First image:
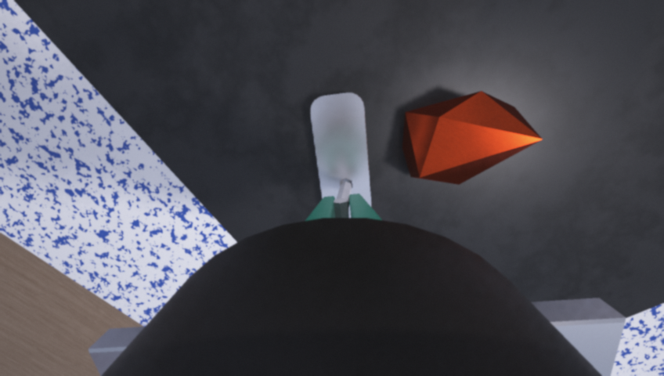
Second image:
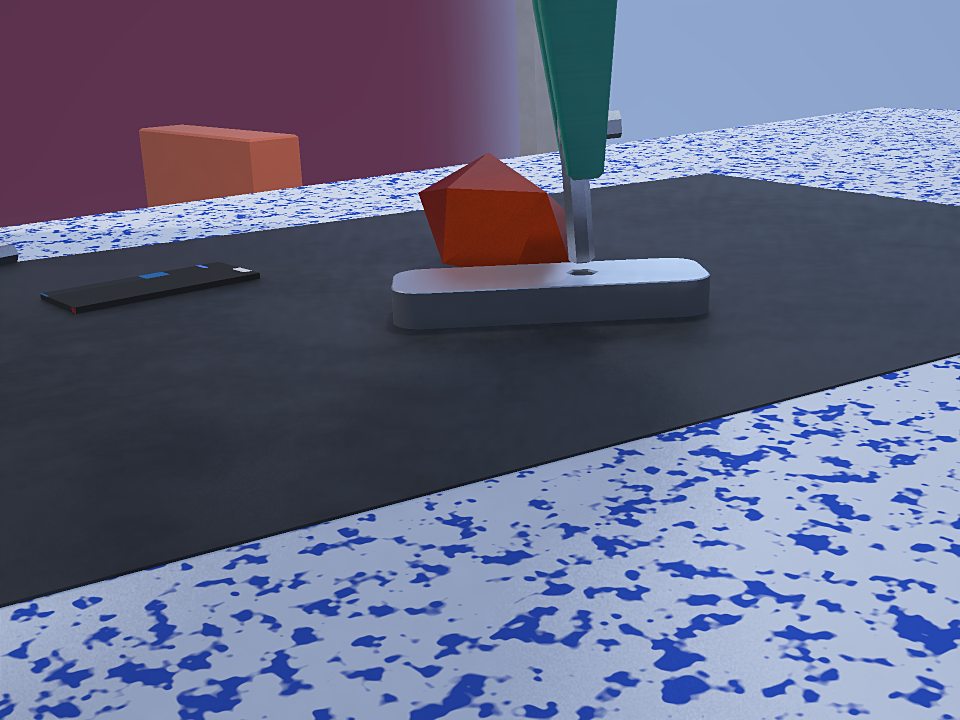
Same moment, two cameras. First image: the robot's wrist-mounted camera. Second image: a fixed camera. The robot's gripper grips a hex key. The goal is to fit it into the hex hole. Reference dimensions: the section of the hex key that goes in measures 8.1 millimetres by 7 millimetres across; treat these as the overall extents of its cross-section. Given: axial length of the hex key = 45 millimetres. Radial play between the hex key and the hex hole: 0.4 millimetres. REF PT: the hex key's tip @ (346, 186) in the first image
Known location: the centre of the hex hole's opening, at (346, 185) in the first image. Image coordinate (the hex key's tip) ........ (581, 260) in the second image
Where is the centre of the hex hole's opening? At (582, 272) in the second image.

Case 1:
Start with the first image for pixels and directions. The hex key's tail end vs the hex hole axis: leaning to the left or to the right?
Left
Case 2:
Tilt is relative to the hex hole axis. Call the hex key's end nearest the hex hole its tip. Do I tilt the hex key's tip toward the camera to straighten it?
Yes.
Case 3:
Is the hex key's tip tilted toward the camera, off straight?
No.
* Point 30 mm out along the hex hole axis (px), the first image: (347, 201)
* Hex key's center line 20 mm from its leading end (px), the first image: (344, 195)
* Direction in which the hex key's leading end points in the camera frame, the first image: [0.12, -0.28, 0.95]
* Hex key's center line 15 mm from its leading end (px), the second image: (578, 213)
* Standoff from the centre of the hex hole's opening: 3.7 mm
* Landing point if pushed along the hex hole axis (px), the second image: (582, 272)
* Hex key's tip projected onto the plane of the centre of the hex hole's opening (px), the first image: (346, 185)
